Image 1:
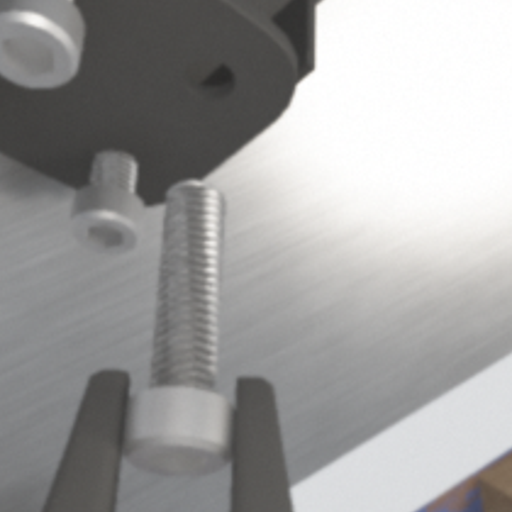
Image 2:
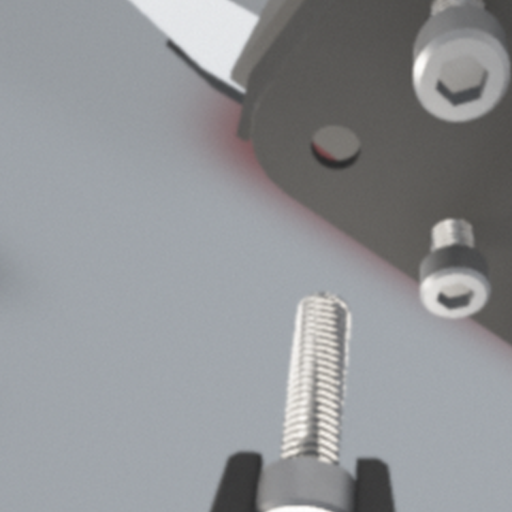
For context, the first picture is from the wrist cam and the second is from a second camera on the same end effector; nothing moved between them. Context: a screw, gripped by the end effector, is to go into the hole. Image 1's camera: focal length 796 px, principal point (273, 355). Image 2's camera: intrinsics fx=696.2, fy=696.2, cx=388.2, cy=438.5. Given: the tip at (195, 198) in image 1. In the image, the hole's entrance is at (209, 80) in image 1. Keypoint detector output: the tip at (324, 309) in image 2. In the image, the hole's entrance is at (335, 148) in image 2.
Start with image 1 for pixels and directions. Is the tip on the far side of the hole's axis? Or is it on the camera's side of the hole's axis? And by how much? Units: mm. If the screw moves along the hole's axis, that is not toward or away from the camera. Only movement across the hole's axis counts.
camera's side, 11.2 mm
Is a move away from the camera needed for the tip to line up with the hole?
yes
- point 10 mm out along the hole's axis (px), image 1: (206, 112)
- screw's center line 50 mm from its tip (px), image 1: (178, 435)
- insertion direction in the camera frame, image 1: [0.02, -0.89, 0.45]
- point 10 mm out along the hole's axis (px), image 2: (333, 174)
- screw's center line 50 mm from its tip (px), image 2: (305, 504)
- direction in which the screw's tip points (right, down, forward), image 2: [0.02, -0.84, 0.53]
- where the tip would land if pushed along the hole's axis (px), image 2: (335, 186)
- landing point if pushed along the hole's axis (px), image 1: (209, 41)
